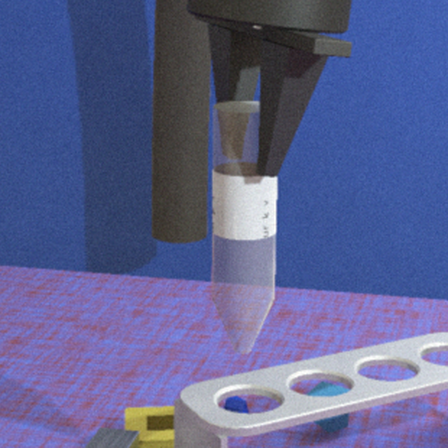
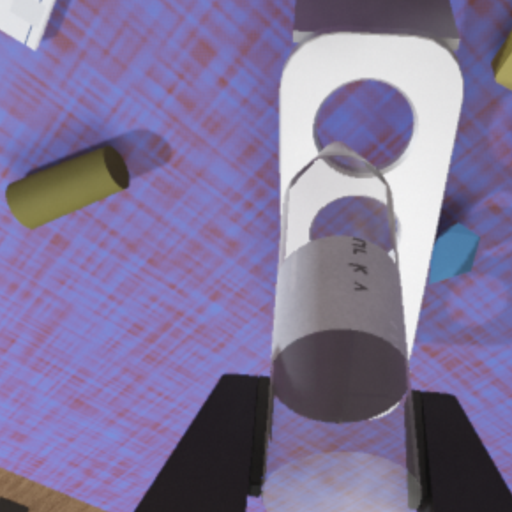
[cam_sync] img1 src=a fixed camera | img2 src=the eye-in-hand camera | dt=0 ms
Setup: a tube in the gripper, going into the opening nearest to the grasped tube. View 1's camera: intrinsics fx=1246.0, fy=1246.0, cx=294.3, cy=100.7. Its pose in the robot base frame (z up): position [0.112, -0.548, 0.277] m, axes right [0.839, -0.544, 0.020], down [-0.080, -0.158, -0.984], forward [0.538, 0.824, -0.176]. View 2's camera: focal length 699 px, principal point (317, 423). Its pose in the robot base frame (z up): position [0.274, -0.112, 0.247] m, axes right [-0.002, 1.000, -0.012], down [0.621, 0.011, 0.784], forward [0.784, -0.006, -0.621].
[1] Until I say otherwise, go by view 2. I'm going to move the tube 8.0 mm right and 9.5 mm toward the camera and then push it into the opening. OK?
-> No. That move goes the wrong way. Move the tube 8.0 mm right and 9.5 mm away from the camera. Then guide it straight in.
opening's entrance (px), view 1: (249, 398)
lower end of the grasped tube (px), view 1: (242, 350)
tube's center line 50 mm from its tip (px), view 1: (243, 239)
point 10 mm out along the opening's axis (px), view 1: (249, 377)
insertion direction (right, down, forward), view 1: [-0.02, 0.98, 0.18]
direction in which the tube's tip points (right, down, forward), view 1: [-0.02, 0.98, 0.18]
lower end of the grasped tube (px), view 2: (337, 152)
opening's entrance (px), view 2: (365, 131)
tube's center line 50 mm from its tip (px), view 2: (338, 276)
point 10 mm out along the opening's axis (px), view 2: (366, 149)
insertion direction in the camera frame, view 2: [0.01, -0.78, 0.62]
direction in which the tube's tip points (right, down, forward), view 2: [0.01, -0.78, 0.62]
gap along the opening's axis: 27.2 mm
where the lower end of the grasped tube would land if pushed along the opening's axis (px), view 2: (337, 101)
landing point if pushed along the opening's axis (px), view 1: (241, 409)

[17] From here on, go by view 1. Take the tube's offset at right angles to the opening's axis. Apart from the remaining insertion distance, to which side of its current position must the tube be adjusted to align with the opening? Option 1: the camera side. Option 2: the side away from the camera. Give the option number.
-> 2

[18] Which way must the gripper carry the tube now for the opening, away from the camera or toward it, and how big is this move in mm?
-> Away from the camera, 12.0 mm.
